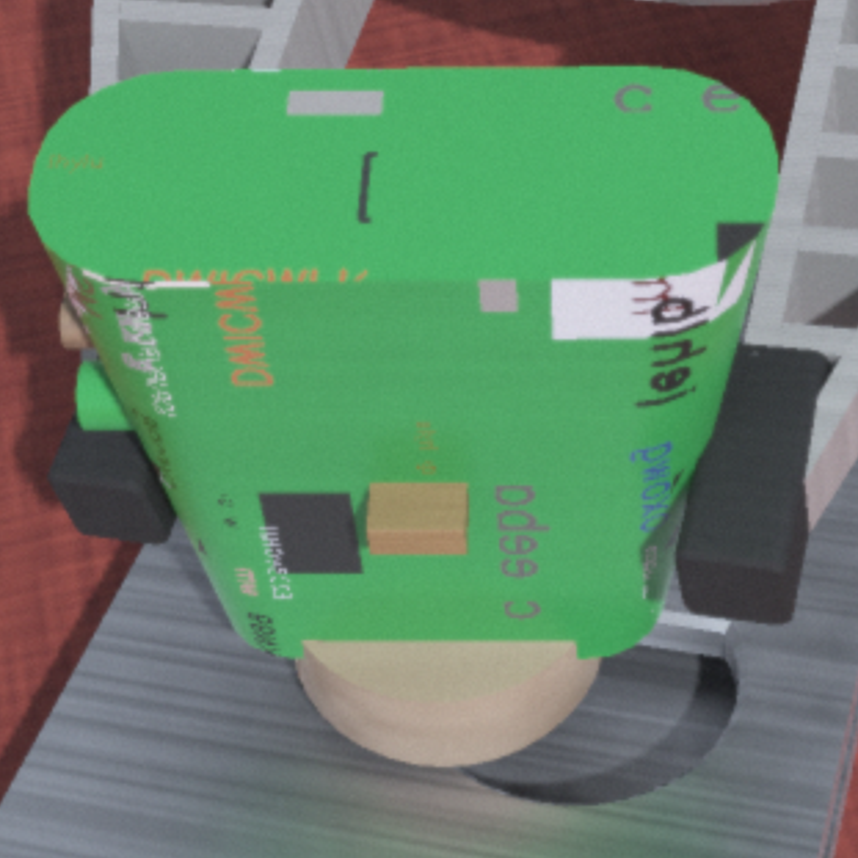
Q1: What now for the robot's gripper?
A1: Tilt the gripped component's upper end 8.9 degrees to the far side, pivoting on its lower end. Twist it 13.6 degrees clockwise, as seen from its upper end. Move the gripped component 11.5 mm right and 3.7 mm to the near side. Then slide it straight in.
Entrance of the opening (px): x=579, y=672
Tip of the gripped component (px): x=450, y=638
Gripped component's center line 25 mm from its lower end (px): x=433, y=470
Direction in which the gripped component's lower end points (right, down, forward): [0.03, 0.65, 0.76]
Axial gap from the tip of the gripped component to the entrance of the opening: 2.3 mm
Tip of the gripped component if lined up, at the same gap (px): x=577, y=656
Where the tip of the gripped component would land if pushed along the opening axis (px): x=452, y=655
